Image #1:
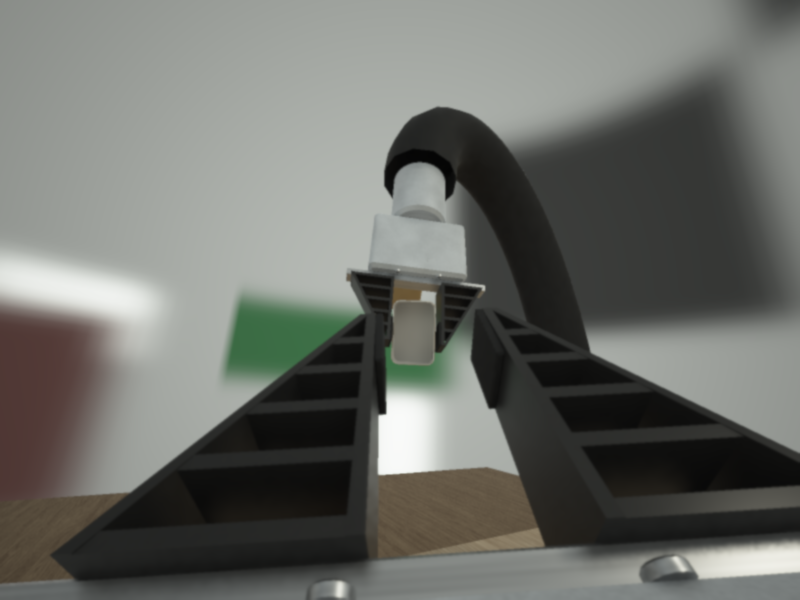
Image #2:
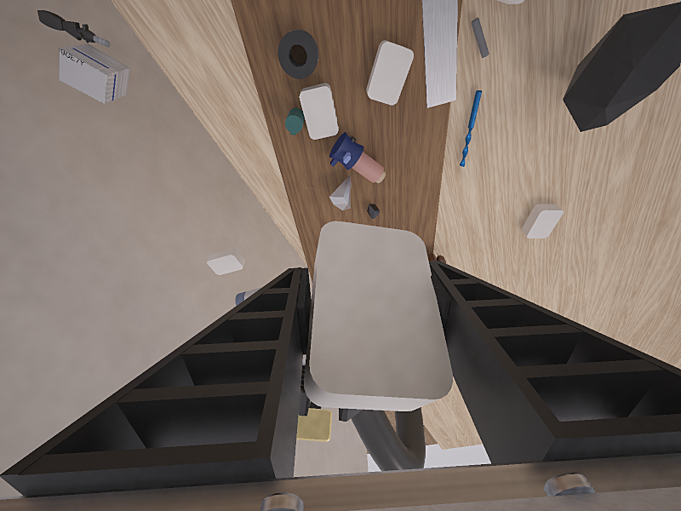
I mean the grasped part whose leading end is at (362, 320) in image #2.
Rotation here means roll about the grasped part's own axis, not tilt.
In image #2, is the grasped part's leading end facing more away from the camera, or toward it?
Away

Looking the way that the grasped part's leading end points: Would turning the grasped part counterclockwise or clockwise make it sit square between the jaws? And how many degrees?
Counterclockwise, 4°

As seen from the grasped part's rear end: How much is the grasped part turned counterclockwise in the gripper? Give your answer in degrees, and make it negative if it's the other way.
-4
